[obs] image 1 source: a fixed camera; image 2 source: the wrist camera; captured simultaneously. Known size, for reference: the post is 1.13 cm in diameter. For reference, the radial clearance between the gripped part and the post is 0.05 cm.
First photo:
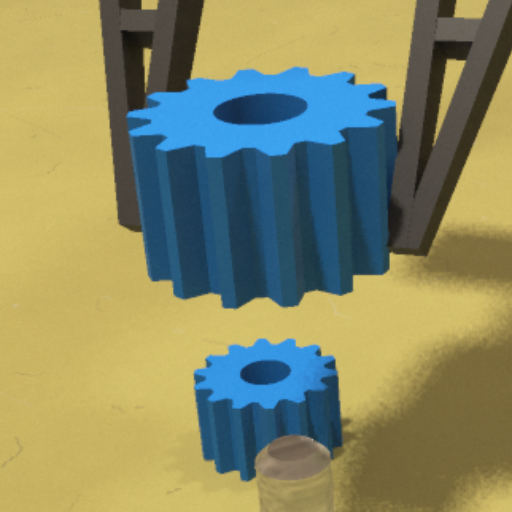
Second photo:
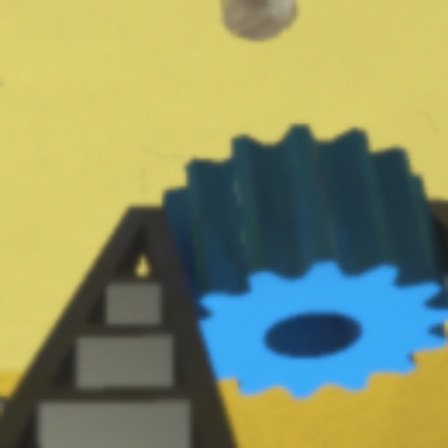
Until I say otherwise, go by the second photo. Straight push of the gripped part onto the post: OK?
Yes. It's lined up and straight, so push it straight on.
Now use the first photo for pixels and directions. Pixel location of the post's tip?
x=291, y=447
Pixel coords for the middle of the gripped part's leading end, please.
x=272, y=251
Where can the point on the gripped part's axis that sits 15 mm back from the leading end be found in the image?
x=263, y=145
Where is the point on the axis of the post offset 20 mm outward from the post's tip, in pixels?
x=280, y=326
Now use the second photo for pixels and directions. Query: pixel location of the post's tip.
x=261, y=25
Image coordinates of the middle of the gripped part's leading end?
x=289, y=202
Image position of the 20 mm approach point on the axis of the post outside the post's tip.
x=279, y=132
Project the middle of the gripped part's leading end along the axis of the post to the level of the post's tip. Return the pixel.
x=260, y=26
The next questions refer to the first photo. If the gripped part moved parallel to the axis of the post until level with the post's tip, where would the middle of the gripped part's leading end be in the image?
x=290, y=448
